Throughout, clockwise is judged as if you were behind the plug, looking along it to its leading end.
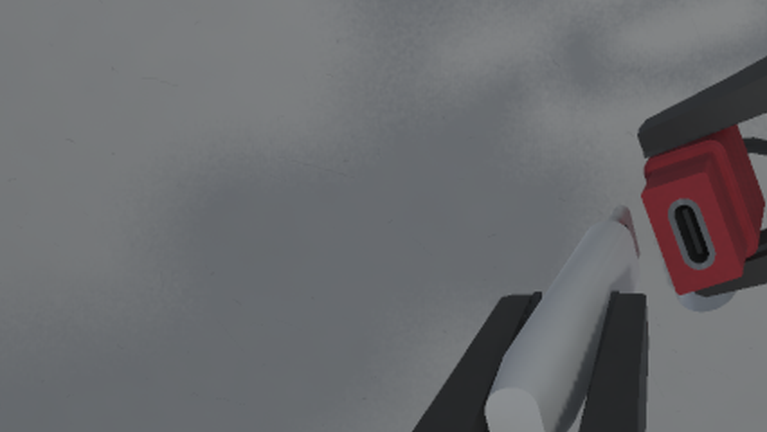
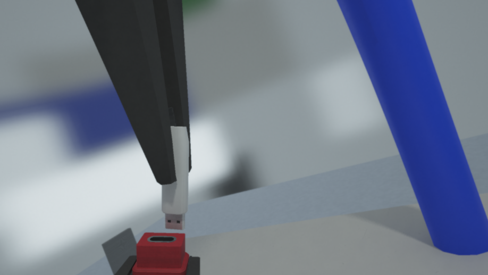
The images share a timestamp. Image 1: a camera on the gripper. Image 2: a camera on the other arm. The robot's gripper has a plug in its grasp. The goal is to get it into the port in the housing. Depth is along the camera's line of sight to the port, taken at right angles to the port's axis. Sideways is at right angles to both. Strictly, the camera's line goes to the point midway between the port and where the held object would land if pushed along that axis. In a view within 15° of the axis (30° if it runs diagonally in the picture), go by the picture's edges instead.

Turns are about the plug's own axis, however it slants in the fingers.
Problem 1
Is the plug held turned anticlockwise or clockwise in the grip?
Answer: anticlockwise
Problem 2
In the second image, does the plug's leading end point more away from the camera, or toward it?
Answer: away
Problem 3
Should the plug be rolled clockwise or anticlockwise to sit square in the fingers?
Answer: clockwise
